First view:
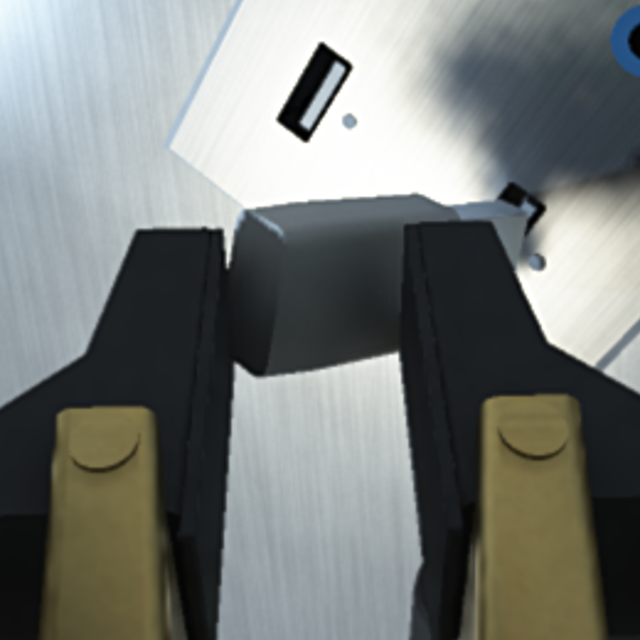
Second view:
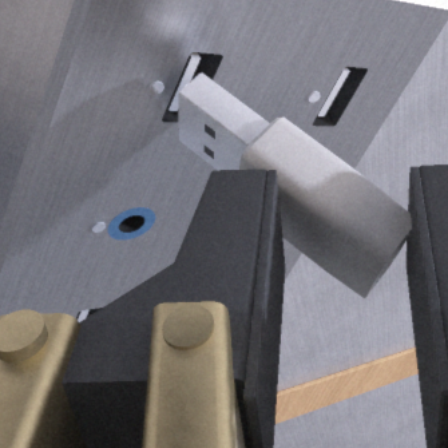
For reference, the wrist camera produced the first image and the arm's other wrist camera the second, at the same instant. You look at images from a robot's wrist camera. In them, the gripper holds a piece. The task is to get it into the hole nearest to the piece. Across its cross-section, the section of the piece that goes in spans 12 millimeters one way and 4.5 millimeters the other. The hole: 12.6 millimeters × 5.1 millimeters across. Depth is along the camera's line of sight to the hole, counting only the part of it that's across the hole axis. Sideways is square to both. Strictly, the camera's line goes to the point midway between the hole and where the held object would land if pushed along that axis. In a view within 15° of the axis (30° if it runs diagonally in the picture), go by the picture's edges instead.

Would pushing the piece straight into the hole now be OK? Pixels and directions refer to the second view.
No. Tilt the piece's back end 23 degrees left and 19 degrees to the near side, pivoting on its tip. Twist it 27 degrees clockwise, as seen from its back end. Shift the piece 1 mm right and 1 mm to the far side. Then slide it straight in.
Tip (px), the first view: [503, 257]
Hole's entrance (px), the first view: [499, 232]
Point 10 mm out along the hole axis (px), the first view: [472, 272]
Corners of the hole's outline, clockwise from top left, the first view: [510, 179], [549, 207], [487, 283], [452, 256]
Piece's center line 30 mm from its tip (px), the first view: [285, 288]
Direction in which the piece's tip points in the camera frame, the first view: [0.77, -0.01, 0.64]
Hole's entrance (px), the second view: [192, 88]
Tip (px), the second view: [189, 106]
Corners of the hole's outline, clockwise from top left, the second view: [190, 51], [224, 54], [193, 122], [160, 122]
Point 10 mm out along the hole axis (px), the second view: [217, 137]
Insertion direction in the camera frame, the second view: [-0.47, -0.65, 0.60]
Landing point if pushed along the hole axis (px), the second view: [179, 88]
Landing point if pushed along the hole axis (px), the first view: [512, 242]
